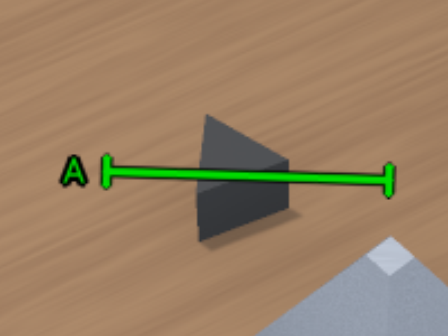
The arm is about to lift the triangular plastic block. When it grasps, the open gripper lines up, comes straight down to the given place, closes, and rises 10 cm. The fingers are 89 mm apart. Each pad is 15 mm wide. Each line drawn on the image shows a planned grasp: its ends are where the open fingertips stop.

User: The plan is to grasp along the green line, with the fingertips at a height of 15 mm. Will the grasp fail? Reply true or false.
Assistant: false
